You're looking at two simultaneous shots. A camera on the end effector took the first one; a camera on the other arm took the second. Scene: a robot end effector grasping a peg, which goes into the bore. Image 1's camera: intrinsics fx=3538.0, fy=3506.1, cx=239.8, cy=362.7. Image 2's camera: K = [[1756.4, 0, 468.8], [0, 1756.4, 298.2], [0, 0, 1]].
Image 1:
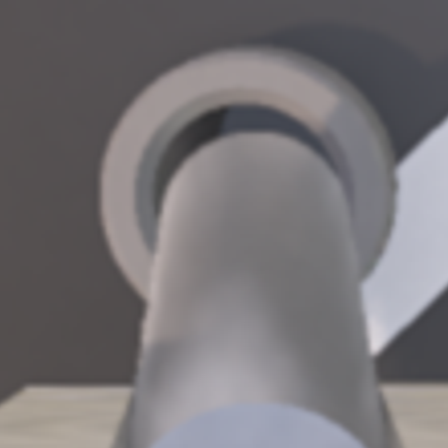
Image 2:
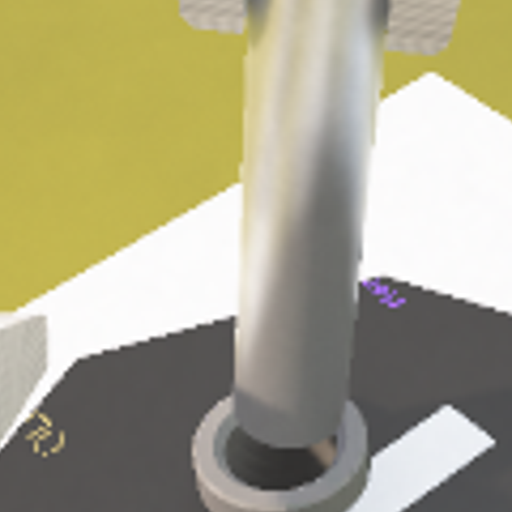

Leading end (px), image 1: (255, 224)
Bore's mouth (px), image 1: (243, 198)
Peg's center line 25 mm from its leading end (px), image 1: (256, 310)
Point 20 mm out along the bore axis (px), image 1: (186, 247)
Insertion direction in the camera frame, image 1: [0.15, -0.17, 0.97]
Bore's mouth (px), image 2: (280, 440)
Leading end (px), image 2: (289, 404)
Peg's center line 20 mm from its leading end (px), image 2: (300, 252)
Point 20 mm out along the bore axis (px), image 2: (257, 289)
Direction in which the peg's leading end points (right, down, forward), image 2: [-0.12, 0.69, 0.72]
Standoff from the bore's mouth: 5.9 mm
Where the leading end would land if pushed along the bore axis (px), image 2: (295, 446)
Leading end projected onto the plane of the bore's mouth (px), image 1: (270, 210)

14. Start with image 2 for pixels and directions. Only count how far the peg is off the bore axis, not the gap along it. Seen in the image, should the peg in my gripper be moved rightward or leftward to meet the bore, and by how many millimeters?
Leftward, 1.3 mm

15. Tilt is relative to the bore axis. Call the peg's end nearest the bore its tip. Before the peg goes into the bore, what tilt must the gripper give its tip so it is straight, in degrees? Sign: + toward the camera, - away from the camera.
+4°

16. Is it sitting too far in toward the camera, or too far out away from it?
Too far in toward the camera

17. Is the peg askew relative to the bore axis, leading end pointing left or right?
Left
